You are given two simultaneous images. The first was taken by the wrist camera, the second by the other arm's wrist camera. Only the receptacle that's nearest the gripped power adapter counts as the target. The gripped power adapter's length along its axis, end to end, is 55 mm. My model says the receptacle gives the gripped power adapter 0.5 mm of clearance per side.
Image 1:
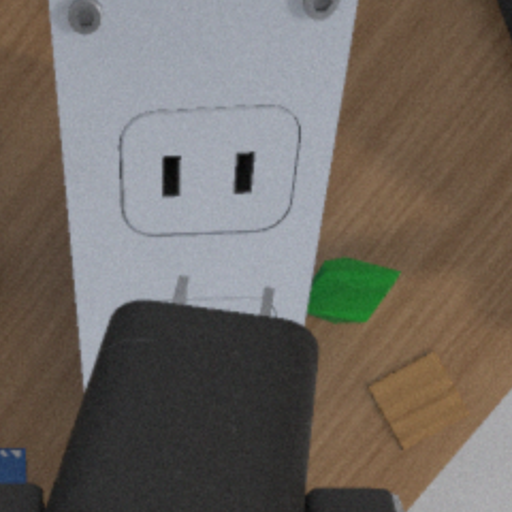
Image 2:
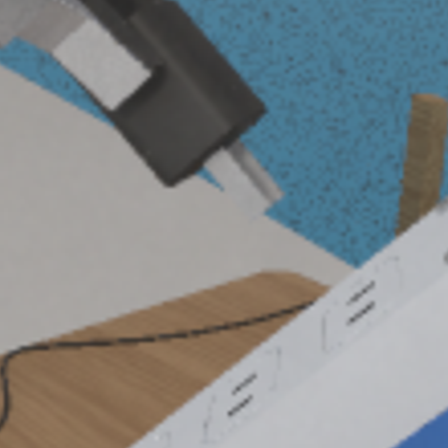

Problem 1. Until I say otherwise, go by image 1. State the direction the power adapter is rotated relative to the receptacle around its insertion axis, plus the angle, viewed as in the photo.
clockwise, 3°
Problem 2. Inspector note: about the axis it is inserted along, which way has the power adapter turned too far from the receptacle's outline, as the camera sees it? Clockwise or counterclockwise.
clockwise
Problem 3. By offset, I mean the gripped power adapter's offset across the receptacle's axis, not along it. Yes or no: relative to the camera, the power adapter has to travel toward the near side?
Yes
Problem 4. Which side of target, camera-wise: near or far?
Far.
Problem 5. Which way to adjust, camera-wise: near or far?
Near.
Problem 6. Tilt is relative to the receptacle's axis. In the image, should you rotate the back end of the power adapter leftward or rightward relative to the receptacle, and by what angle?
Rightward, 12°
